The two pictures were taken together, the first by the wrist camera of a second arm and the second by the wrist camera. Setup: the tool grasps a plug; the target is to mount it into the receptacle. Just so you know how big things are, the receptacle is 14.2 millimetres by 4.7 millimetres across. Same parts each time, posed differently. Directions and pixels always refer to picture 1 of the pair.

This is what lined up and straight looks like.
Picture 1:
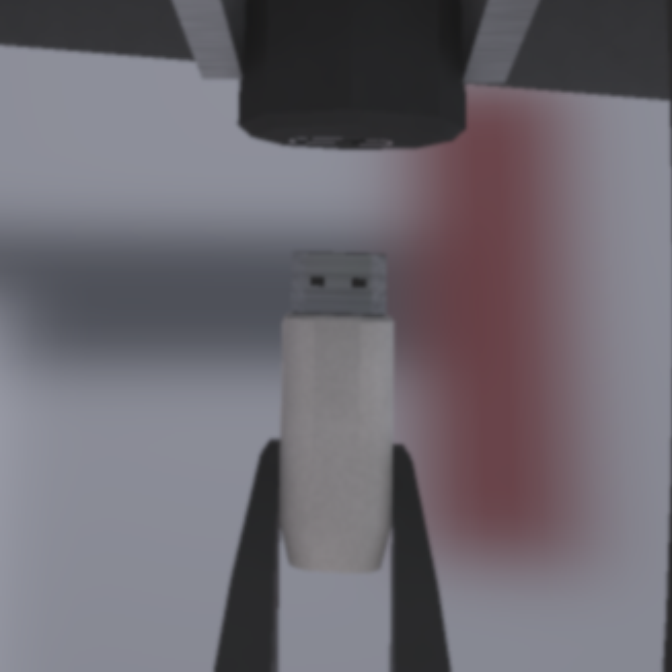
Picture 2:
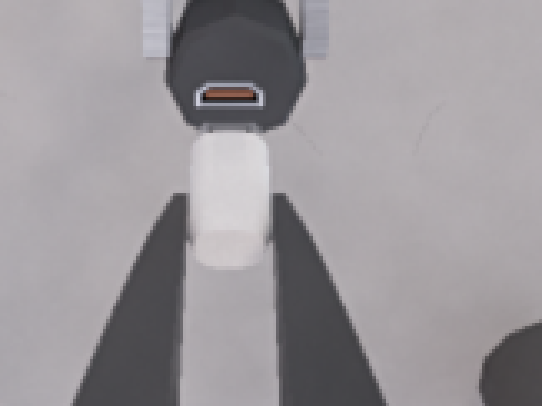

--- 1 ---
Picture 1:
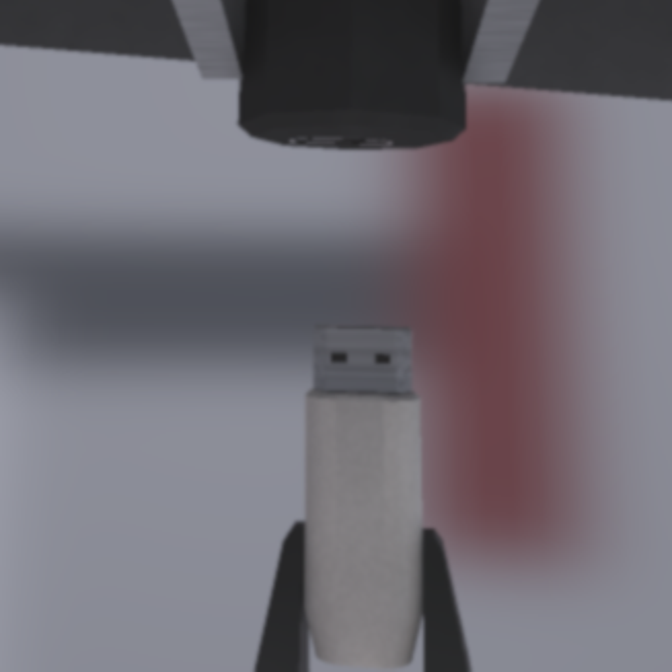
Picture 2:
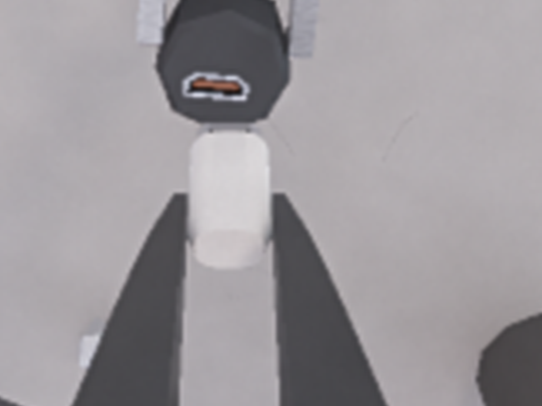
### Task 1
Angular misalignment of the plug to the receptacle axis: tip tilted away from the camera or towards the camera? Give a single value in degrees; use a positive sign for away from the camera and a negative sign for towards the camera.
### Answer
0
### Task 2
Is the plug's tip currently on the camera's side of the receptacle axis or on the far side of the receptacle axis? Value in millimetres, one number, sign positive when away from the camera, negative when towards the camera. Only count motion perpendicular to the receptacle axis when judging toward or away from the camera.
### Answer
-3
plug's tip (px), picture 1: (362, 326)
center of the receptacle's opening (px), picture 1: (340, 141)
